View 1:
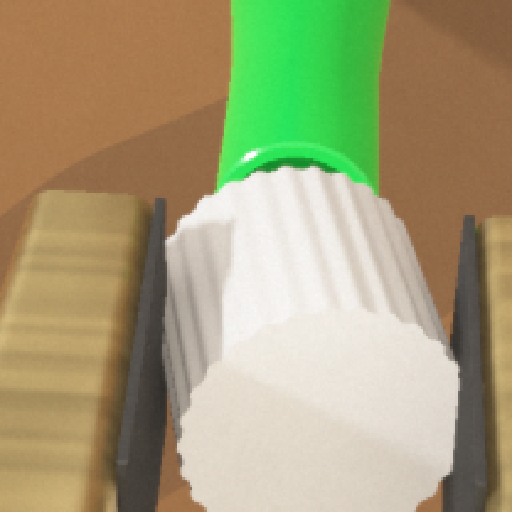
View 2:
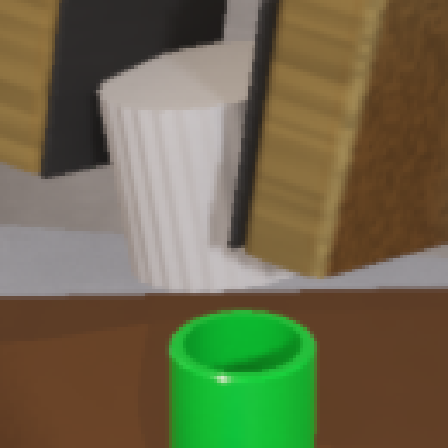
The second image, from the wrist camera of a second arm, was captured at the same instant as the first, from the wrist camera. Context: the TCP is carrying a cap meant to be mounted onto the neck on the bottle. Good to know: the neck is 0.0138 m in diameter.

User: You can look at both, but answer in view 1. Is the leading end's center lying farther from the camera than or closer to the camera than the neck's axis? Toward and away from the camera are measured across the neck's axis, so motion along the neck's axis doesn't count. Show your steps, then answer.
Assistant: View 1: leading end at (284, 281), neck at (296, 216)
View 2: leading end at (240, 251), neck at (242, 343)
Let g be the gap along the axis, d the offset away from view 1's camera, and s the offset to the right in view 1
s ≈ -0.6 mm
In view 1 it looks 5.0 mm out along the axis: 0.55 g + 0.83 d = 5.0
In view 2 it looks 8.6 mm out along the axis: 0.88 g + 0.37 d + 0.31 s = 8.6
Solving: g = 10.3 mm, d = -0.8 mm
So: closer

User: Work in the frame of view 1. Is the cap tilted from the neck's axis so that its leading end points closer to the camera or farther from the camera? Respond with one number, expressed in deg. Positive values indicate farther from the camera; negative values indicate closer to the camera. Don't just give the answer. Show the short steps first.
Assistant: Leading end at (284, 281)
10 mm back along its center line: (306, 364)
If it were straight, that would be at (278, 363)
The difference has a component of 0.0 px farther from the camera
At about 11.41 px/mm, that's 0.0 / 11.41 = 0.0 mm
Its back end leans asin(0.0 / 10) = 0° that way
So: 0

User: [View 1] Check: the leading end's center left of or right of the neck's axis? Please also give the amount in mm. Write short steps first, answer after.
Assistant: Leading end at (284, 281), neck at (296, 216)
Gap along the axis ≈ 10.4 mm
Pushed straight on, it lands at (289, 205)
Its miss has a component of 7.1 px left
Scale that way ≈ 12.04 px/mm
Offset = 7.1 / 12.04 = 0.6 mm
So: left, 0.6 mm

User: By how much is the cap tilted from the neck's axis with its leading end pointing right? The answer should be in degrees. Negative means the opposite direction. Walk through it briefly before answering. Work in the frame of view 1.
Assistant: Leading end at (284, 281)
10 mm back along its center line: (306, 364)
If it were straight, that would be at (278, 363)
The difference has a component of 28.1 px right
At about 13.7 px/mm, that's 28.1 / 13.7 = 2.1 mm
Its back end leans asin(2.1 / 10) = 12° that way, so its leading end points left
So: -12
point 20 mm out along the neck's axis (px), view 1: (286, 371)
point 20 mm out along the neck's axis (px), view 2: (242, 153)
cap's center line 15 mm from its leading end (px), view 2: (214, 98)
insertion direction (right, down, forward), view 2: [-0.05, 0.88, 0.48]
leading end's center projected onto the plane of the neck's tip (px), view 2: (240, 349)
